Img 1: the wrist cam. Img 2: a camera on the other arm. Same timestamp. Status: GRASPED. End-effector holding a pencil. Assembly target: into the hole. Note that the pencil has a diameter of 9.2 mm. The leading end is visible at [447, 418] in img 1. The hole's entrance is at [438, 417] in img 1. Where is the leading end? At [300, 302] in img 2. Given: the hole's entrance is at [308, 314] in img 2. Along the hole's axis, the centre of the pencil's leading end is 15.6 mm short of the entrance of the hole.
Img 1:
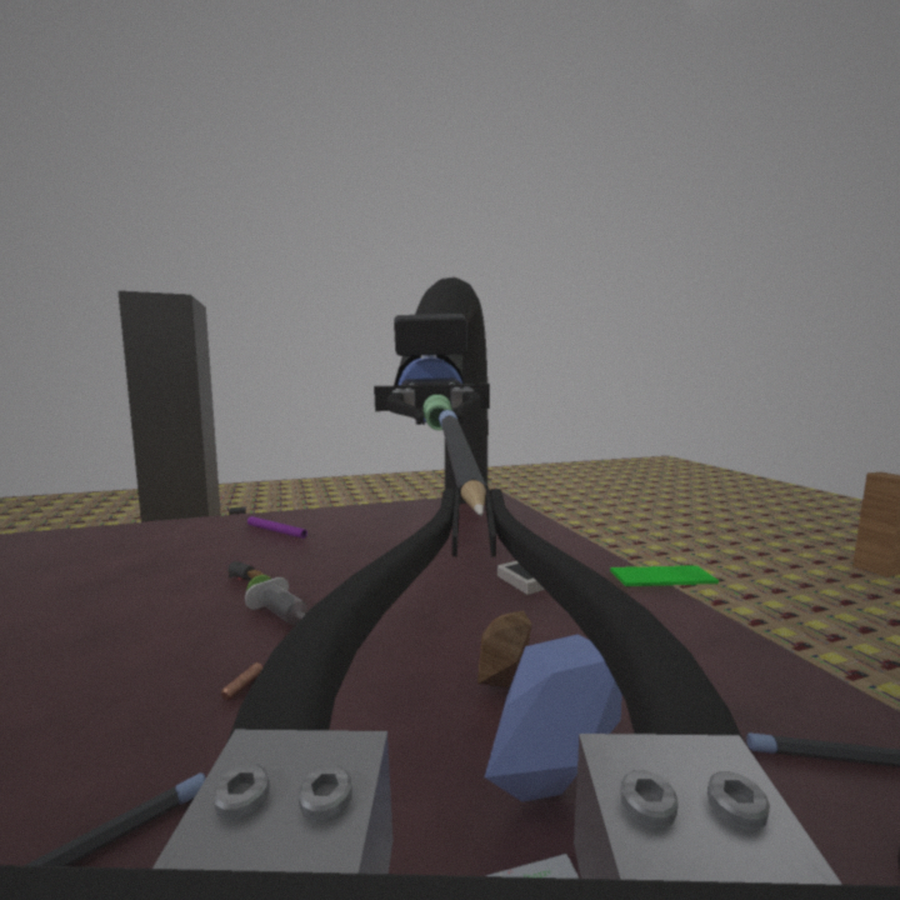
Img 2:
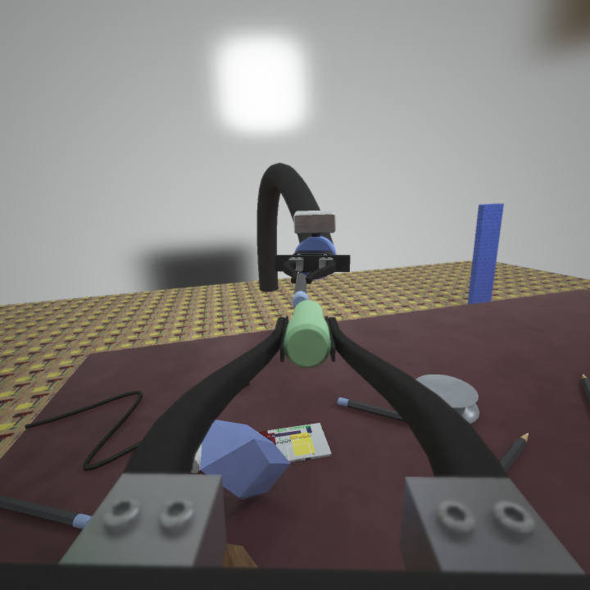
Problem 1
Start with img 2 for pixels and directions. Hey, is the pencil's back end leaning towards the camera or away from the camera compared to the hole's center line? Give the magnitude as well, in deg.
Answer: 3° away
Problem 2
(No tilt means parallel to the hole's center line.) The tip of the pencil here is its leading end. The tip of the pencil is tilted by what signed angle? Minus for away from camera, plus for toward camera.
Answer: +3°
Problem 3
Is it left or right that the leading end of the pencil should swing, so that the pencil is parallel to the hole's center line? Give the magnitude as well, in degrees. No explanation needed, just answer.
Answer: 1° left
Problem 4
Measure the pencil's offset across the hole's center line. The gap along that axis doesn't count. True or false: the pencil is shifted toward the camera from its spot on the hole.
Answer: True
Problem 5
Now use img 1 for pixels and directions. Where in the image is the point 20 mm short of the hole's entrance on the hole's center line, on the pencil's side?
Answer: [439, 423]
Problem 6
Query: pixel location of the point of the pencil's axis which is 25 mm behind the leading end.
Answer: [451, 428]
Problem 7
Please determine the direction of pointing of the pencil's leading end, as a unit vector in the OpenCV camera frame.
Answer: [-0.07, -0.27, 0.96]
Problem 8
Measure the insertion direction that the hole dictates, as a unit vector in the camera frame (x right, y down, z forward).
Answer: [-0.05, -0.21, 0.98]
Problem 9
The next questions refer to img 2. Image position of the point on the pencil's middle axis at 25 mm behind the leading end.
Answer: [300, 294]
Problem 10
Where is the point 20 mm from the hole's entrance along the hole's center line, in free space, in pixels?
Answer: [308, 304]
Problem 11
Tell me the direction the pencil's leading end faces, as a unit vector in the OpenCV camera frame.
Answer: [-0.02, 0.17, -0.98]
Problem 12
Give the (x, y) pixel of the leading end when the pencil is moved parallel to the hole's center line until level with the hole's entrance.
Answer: [299, 310]
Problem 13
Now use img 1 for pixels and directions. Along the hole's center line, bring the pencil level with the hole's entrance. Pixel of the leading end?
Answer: [446, 414]
